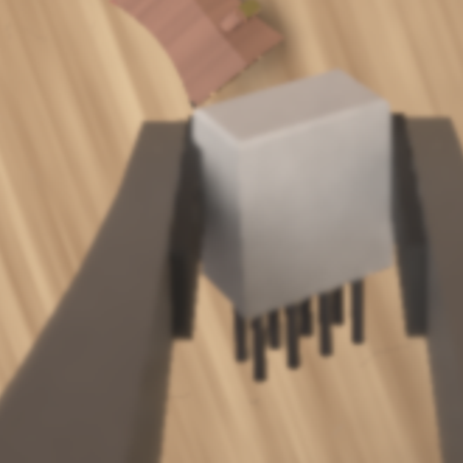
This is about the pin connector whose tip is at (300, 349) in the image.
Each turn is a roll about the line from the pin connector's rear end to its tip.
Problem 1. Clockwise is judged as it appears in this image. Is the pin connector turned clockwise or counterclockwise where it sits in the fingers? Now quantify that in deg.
counterclockwise, 30°
